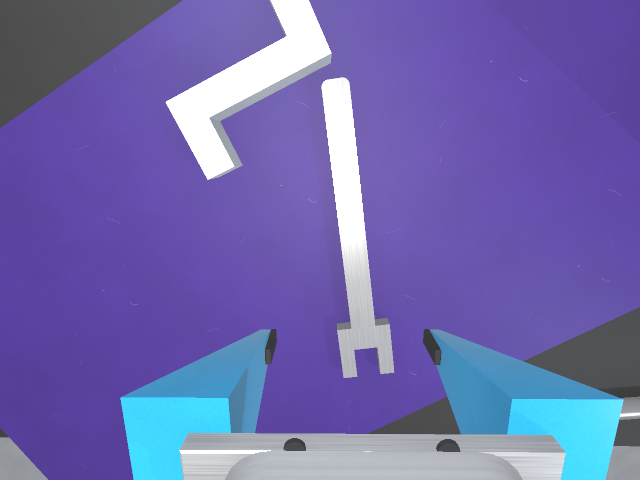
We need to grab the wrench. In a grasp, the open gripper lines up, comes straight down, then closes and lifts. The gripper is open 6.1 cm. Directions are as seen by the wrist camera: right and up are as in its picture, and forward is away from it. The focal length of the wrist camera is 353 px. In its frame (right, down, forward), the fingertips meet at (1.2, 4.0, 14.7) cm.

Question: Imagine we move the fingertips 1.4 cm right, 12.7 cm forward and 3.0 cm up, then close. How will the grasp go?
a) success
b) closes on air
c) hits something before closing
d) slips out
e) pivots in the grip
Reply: a

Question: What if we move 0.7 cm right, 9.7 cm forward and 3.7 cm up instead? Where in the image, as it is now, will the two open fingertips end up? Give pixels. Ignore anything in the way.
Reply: (303, 243) and (392, 243)

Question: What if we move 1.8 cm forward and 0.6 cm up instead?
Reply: (281, 312) and (411, 312)
